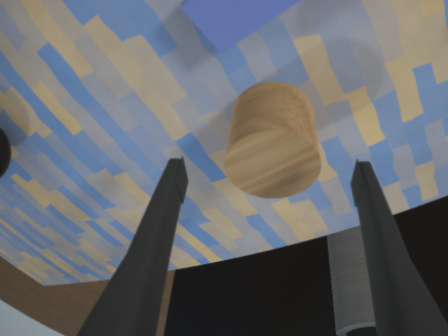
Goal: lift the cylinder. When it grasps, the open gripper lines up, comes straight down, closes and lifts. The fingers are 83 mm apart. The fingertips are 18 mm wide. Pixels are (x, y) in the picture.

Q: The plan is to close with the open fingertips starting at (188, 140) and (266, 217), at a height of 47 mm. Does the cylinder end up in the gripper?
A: No.
